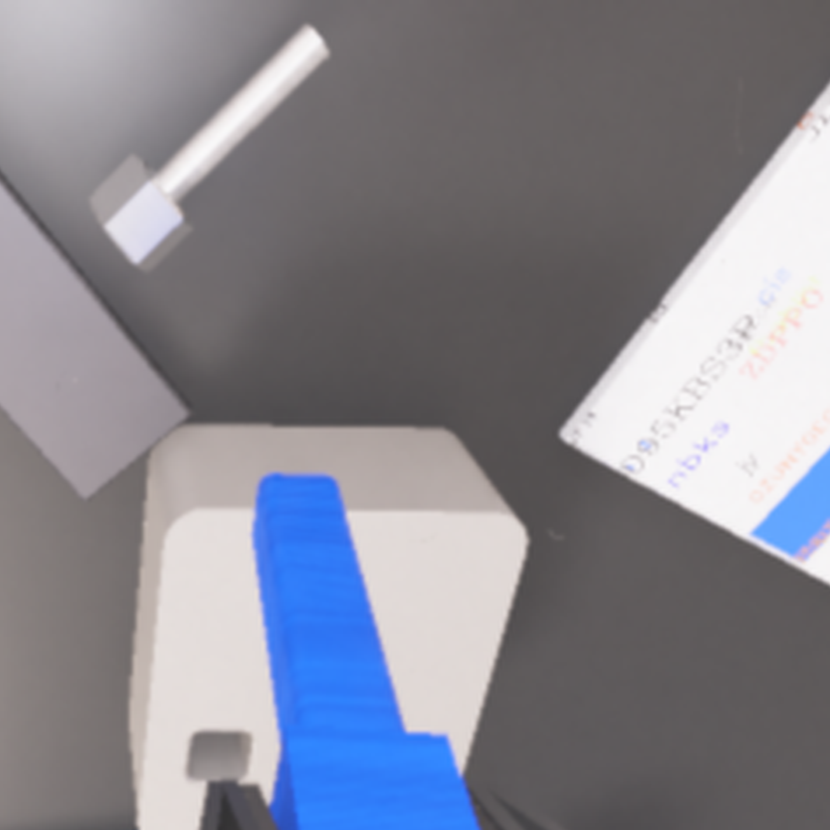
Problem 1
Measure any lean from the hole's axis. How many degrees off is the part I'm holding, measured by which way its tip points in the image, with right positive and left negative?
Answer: 4°
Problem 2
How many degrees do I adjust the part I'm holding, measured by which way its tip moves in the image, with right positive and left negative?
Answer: -4°
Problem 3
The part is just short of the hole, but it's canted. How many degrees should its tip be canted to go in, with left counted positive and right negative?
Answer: +4°
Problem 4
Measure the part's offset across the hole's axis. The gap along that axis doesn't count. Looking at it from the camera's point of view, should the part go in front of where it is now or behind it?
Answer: behind
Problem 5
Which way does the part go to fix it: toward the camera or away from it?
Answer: Away from the camera, 51.7 mm.
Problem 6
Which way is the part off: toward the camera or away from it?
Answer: Toward the camera, 51.7 mm.
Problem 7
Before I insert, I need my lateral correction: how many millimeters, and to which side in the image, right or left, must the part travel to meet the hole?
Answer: 18.8 mm, left
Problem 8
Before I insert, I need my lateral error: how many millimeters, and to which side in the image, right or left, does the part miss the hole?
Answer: 18.8 mm, right
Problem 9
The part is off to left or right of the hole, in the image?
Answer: Right
